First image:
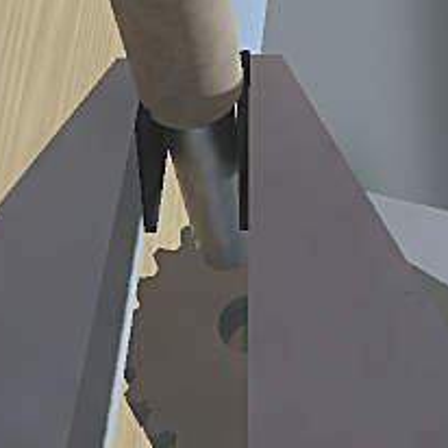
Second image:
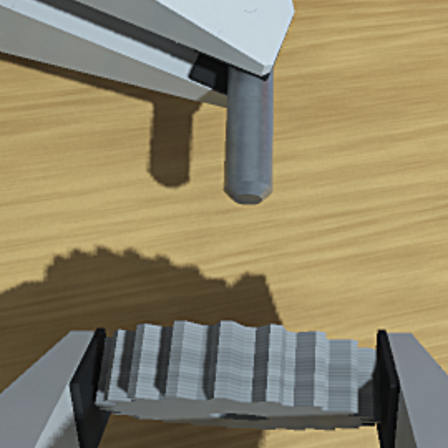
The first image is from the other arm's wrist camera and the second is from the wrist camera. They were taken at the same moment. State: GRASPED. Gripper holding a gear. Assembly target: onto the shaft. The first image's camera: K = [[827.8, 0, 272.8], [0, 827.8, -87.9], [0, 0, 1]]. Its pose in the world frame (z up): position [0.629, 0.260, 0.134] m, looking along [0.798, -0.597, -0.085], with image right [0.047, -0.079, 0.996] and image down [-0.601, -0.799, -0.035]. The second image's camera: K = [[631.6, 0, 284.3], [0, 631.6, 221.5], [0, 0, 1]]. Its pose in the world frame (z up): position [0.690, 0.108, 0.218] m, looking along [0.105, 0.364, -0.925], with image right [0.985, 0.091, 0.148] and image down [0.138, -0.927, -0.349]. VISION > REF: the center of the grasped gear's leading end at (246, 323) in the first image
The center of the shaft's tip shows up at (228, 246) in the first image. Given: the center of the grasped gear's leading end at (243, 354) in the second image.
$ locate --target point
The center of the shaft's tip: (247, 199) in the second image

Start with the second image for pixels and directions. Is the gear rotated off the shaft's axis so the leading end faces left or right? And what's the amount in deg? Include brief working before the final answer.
Leading end at (243, 354)
10 mm back along its center line: (238, 418)
If it were straight, that would be at (241, 419)
The difference has a component of 3.1 px left
At about 6.44 px/mm, that's 3.1 / 6.44 = 0.5 mm
Its back end leans asin(0.5 / 10) = 3° that way, so its leading end points right
So: Right, 3°

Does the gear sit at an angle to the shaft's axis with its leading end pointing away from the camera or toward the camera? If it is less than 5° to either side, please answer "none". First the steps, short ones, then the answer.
If it were straight, the gear would be seen about 82° from end-on
It's seen about 79° from end-on
Its back end leans 82 - 79 = 3° toward the camera, so its leading end points away from the camera
So: none
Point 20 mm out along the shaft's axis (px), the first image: (241, 305)
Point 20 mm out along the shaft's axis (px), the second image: (244, 312)
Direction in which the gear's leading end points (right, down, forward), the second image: [0.05, -0.92, 0.39]
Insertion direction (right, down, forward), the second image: [0.00, -0.94, 0.34]
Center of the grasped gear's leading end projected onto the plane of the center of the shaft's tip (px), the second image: (247, 199)
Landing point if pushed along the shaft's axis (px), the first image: (229, 246)

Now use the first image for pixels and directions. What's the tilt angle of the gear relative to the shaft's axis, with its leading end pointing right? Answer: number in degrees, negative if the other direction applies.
-1
